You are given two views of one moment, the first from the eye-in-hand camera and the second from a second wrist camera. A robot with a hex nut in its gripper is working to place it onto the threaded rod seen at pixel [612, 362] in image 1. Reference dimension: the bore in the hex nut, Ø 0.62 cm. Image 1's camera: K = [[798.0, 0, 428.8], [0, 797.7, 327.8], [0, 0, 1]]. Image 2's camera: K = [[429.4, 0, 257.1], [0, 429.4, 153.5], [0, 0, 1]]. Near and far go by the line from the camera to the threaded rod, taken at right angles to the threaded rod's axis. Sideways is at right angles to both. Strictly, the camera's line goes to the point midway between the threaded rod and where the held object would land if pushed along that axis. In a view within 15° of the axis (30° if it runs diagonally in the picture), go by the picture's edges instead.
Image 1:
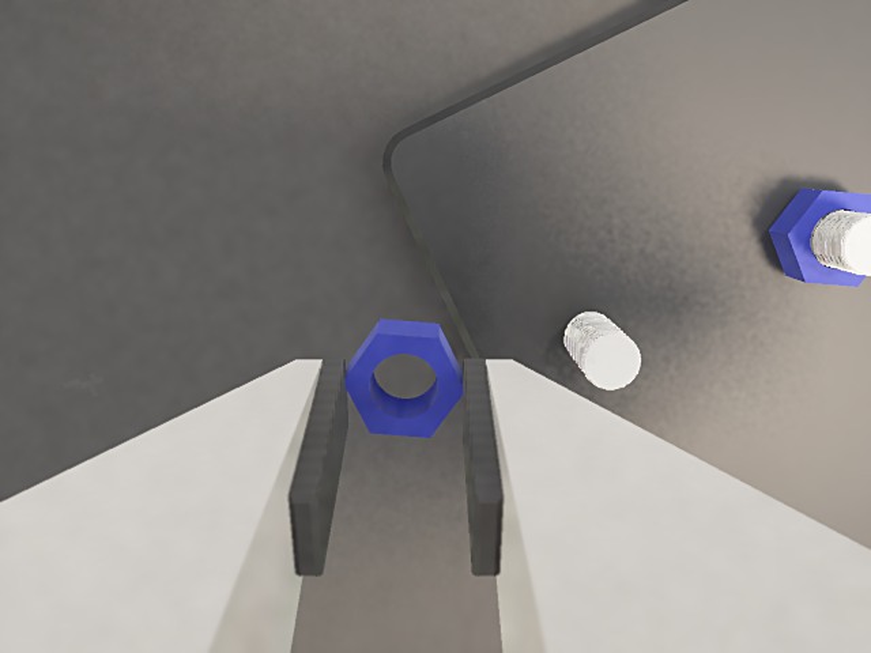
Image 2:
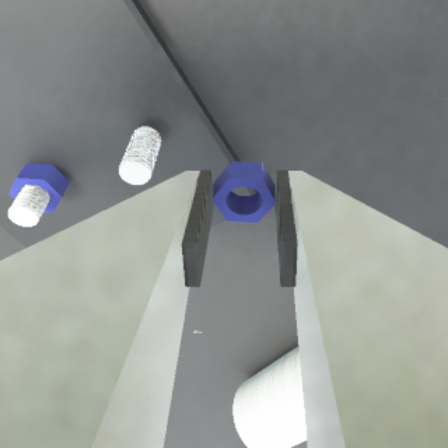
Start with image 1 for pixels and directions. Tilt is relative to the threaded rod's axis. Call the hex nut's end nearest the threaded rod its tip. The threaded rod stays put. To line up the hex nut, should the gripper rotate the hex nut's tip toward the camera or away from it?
Rotate the tip 4° away from the camera.
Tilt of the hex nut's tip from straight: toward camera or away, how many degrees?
Toward, 4°
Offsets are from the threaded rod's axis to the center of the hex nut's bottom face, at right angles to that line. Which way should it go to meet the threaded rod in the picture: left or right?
Right
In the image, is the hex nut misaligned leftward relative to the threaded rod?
Yes
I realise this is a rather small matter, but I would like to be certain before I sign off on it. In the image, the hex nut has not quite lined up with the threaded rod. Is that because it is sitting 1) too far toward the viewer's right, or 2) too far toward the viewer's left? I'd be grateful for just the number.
2
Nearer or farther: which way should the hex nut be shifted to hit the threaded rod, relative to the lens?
Farther
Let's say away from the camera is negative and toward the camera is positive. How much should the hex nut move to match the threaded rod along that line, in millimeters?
-8 mm
